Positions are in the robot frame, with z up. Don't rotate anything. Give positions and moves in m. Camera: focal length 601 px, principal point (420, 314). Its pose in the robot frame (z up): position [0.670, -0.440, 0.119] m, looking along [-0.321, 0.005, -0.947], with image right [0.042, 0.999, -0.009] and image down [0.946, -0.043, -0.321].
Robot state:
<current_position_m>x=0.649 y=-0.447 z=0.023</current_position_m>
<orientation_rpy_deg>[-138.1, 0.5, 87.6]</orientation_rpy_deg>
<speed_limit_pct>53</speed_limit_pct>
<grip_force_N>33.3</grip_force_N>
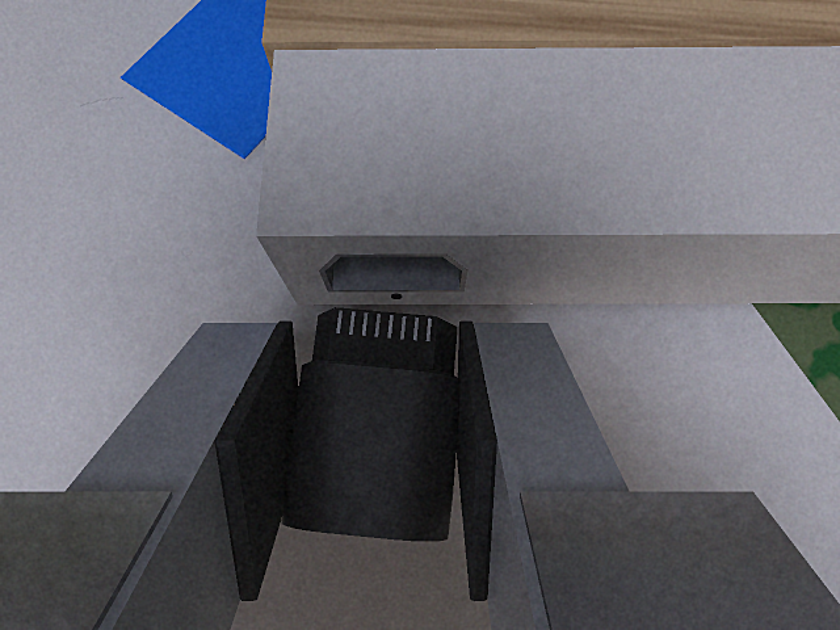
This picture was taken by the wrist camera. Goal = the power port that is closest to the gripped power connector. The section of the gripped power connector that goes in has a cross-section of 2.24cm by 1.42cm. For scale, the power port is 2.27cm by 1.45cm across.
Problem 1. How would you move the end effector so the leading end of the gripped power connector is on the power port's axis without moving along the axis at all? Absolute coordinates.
x=0.649 y=-0.446 z=0.022
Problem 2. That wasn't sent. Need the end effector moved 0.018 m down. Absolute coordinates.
x=0.649 y=-0.447 z=0.005
